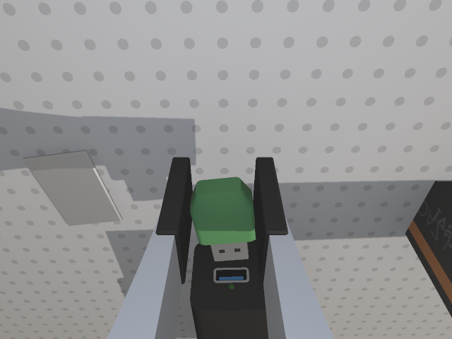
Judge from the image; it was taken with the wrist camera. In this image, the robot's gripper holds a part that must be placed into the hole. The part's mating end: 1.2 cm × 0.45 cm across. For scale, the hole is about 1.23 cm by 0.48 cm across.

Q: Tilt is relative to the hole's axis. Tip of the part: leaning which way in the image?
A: Right
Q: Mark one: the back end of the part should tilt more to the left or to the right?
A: right
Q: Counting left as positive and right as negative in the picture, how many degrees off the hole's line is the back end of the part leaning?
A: 6°
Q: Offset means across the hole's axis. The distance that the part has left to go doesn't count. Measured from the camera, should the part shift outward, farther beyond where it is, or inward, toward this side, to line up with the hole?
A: Outward
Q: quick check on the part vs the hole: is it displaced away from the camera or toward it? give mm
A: toward the camera, 4.2 mm
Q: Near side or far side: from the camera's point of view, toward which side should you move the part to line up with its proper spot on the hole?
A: Far side
